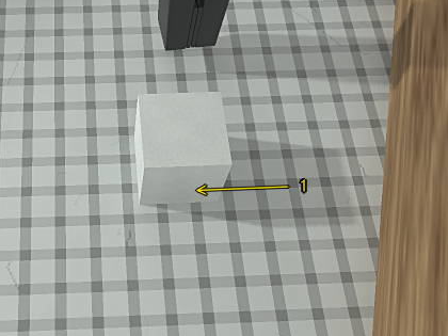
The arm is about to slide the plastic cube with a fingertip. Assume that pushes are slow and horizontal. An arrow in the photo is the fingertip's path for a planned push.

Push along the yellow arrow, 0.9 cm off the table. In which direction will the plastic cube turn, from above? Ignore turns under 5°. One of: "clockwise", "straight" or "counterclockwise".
clockwise
